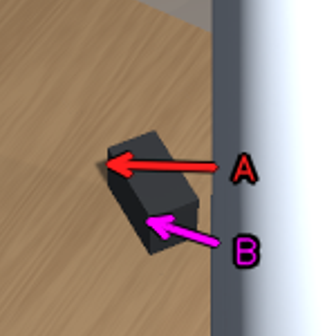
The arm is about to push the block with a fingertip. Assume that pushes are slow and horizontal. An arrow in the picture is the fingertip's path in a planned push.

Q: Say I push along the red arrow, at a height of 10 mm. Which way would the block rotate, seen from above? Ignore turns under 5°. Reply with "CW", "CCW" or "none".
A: CCW
